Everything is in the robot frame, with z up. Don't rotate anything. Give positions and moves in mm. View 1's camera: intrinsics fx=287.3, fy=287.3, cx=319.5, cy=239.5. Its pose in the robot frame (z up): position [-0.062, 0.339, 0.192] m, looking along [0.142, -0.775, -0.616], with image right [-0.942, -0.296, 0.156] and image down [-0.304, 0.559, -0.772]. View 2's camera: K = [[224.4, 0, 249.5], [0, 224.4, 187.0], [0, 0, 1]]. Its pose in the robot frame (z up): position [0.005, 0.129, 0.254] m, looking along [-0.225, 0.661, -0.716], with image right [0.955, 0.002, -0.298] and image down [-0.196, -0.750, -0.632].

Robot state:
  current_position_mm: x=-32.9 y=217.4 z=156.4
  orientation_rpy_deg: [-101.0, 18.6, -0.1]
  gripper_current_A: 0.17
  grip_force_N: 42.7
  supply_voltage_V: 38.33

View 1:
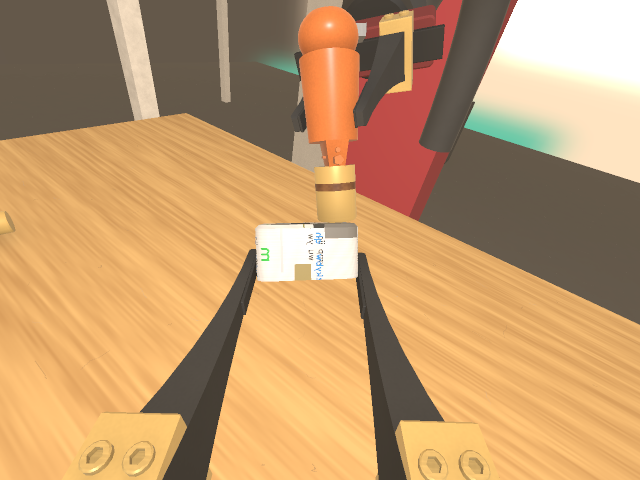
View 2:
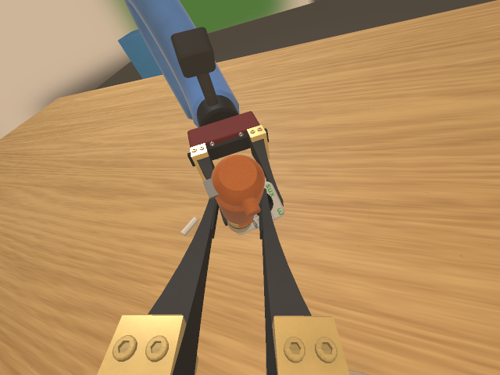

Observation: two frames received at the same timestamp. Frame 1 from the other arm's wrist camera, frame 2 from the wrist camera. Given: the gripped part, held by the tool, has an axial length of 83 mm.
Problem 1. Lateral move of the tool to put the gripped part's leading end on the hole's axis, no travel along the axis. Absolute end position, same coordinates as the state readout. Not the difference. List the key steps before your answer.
Now at x=-32.9 y=217.4 z=156.4
Move by x=18.3 y=12.6 z=0.6
x: -32.9 + 18.3 = -14.6
y: 217.4 + 12.6 = 230.0
z: 156.4 + 0.6 = 157.0
So: x=-14.6 y=230.0 z=157.0

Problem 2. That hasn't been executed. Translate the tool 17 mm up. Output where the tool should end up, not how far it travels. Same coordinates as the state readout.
x=-32.9 y=217.4 z=173.4
